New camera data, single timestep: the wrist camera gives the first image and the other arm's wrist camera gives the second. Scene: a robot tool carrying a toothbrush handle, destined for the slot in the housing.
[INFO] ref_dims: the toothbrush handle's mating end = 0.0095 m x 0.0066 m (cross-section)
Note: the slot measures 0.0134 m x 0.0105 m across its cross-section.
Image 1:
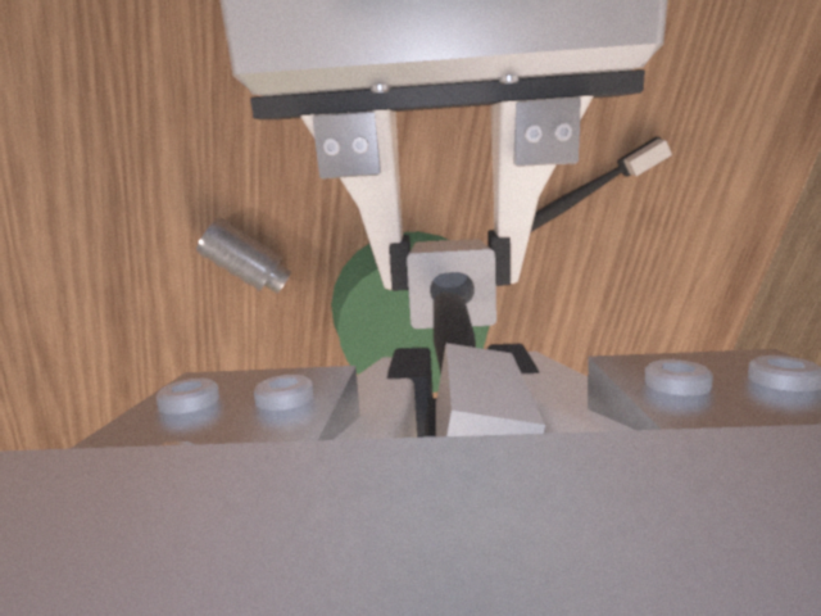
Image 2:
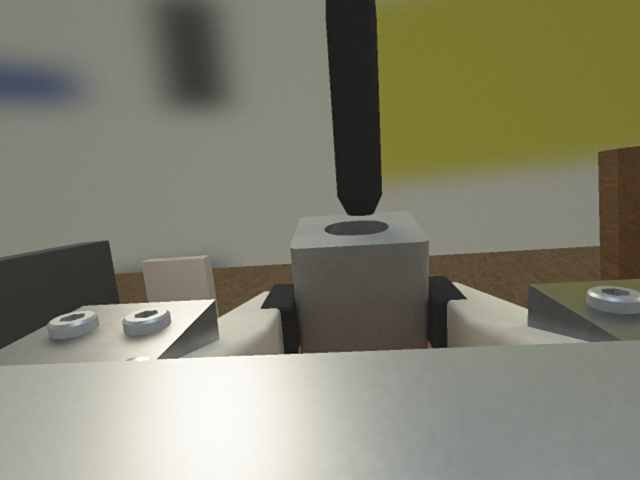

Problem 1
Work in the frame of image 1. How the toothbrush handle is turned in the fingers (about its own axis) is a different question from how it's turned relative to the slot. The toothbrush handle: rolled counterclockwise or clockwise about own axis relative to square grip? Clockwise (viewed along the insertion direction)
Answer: clockwise

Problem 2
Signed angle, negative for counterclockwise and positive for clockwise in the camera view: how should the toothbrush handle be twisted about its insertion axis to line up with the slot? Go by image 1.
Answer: -12°

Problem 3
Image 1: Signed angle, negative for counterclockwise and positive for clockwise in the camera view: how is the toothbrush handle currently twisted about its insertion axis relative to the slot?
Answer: 12°

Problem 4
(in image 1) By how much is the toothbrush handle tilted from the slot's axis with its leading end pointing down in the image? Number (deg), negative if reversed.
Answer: -1

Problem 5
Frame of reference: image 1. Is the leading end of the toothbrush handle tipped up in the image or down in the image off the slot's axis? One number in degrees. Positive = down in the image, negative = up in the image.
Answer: -1

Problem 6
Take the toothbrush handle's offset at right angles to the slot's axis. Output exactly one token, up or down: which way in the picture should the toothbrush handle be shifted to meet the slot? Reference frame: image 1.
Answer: up

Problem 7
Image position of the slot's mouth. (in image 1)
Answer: [452, 289]

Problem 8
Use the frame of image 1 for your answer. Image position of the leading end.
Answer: [449, 301]

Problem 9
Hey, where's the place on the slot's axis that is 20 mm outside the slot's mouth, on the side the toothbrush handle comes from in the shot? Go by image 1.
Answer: [454, 303]

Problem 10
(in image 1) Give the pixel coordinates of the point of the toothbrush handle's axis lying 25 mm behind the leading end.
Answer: [452, 323]

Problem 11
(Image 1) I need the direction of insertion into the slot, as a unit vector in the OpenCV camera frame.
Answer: [0.04, -0.21, 0.98]

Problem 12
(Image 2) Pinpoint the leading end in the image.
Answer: [360, 213]

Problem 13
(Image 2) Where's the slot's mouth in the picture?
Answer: [356, 227]

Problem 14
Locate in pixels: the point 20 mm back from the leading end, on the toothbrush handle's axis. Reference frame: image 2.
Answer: [355, 115]

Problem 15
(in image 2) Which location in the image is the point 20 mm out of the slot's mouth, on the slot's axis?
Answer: [351, 128]

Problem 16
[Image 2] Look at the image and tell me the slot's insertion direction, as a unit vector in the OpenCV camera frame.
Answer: [0.07, 0.95, 0.31]

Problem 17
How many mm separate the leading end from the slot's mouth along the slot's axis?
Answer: 2 mm

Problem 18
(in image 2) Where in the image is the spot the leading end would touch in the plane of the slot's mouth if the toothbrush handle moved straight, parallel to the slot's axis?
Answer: [360, 223]

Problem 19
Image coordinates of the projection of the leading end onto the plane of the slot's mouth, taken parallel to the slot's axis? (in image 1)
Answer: [448, 299]
